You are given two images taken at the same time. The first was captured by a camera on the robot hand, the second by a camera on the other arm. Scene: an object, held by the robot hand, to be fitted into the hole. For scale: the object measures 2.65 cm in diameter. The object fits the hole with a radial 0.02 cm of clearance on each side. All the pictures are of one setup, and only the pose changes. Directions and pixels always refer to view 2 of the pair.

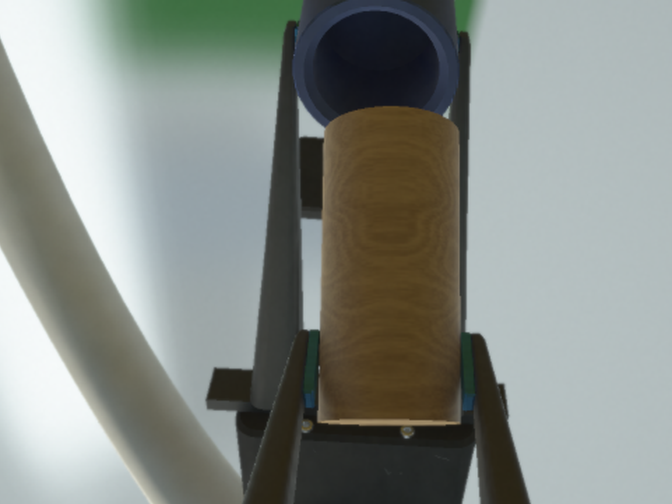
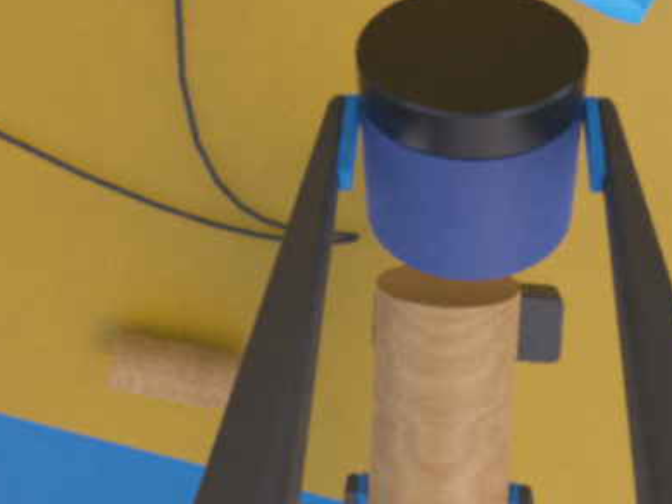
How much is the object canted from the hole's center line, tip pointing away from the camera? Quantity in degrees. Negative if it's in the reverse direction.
30
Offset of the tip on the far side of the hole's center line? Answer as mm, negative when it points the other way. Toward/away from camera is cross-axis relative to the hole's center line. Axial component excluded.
-1

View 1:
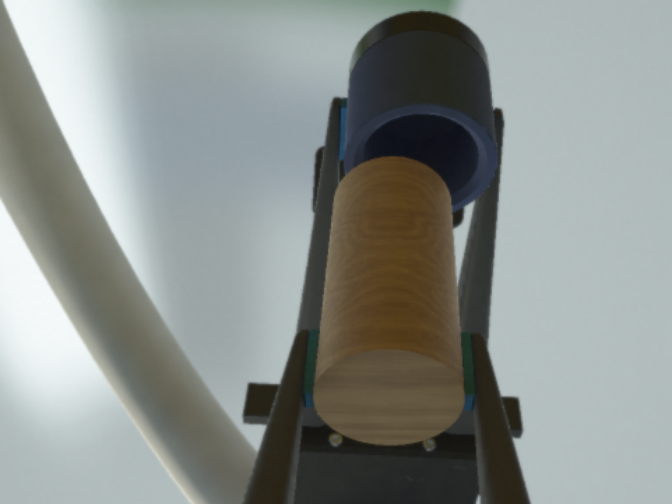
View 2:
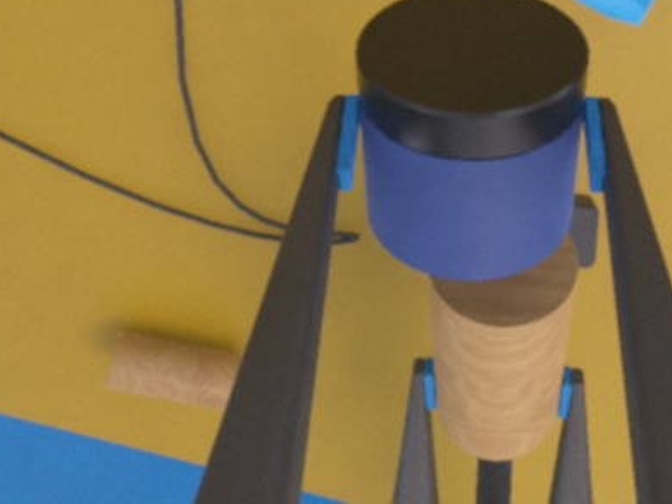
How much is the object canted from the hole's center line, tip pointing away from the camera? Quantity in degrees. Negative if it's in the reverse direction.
-10
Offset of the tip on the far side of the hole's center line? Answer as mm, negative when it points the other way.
-3

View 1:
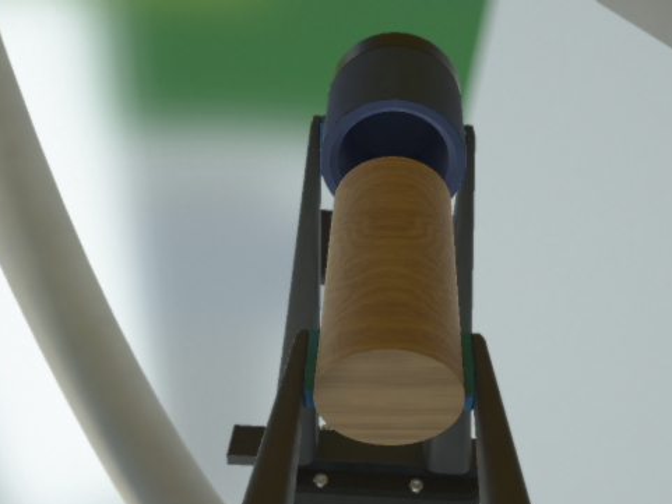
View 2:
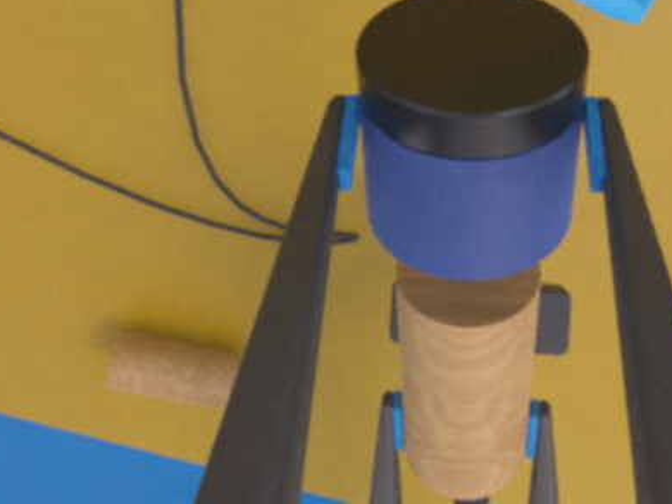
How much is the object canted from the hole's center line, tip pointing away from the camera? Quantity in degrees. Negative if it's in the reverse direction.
0
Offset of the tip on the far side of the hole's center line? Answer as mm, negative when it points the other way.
0

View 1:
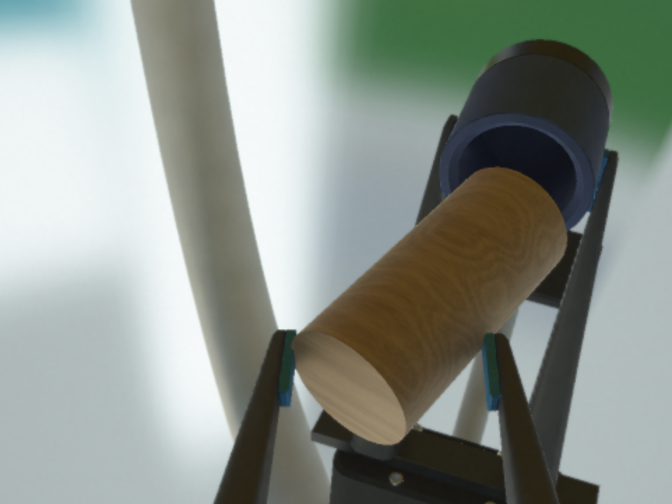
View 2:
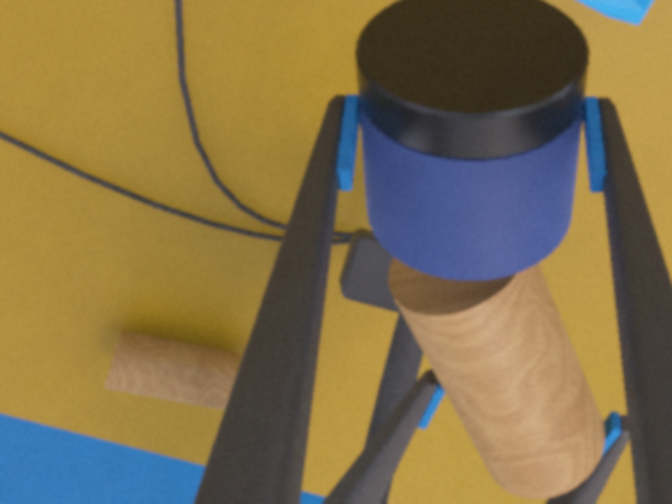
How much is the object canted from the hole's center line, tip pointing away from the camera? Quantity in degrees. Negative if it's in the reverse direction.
3
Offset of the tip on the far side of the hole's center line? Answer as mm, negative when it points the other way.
-1

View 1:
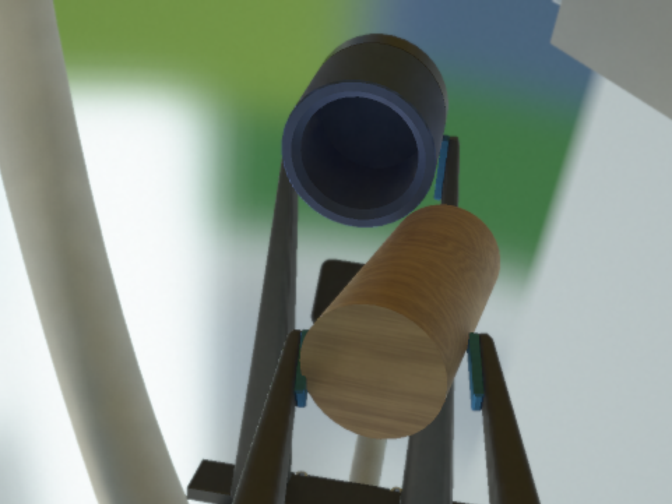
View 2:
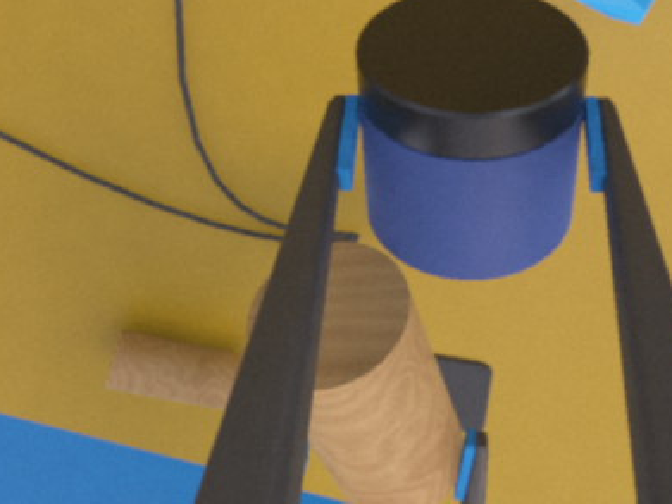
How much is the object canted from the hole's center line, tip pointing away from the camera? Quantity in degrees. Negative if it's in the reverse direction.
-9
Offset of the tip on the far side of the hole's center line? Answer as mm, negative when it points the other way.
-18
